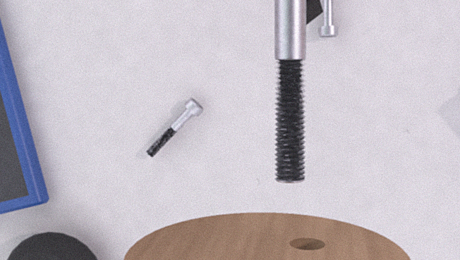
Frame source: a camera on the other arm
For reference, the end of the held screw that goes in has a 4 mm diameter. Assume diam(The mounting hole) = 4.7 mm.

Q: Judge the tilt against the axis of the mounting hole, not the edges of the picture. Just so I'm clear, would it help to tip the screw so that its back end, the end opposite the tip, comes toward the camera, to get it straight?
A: Yes

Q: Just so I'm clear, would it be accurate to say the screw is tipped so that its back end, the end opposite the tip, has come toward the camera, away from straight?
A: No

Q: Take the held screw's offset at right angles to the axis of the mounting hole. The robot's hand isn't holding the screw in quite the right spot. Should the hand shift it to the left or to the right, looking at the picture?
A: It should shift it to the right.

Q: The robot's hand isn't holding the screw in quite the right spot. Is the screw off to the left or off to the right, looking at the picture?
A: It's off to the left.

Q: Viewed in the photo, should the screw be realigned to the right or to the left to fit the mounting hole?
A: Right
